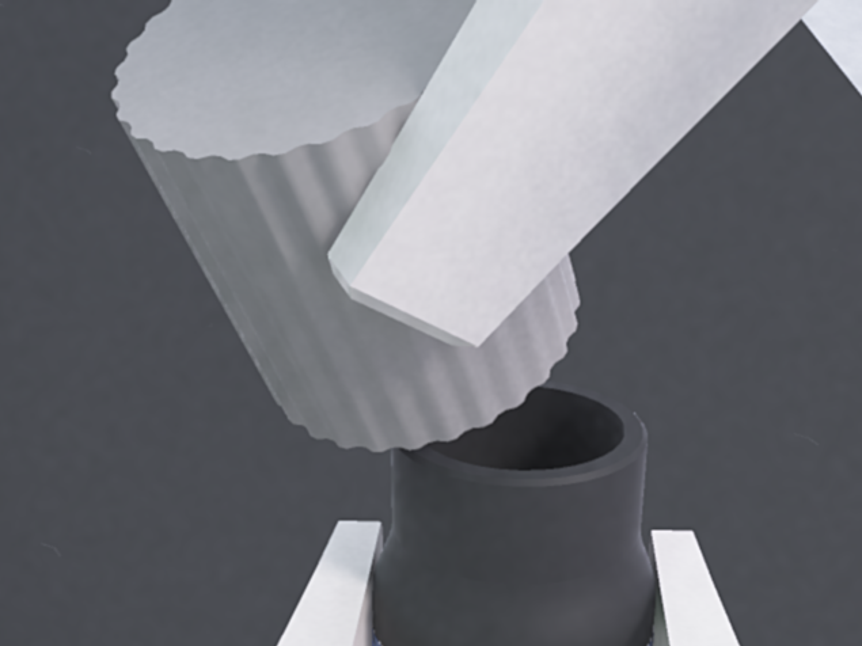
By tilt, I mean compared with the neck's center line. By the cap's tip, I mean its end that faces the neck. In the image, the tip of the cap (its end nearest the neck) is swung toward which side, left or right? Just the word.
right
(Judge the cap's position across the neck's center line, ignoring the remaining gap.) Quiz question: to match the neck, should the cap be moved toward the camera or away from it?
Toward it
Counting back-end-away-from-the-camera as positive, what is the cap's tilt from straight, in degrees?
-23.7 degrees
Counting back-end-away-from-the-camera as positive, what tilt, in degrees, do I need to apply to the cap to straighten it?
23.7 degrees
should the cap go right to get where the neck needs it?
yes
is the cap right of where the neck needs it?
no
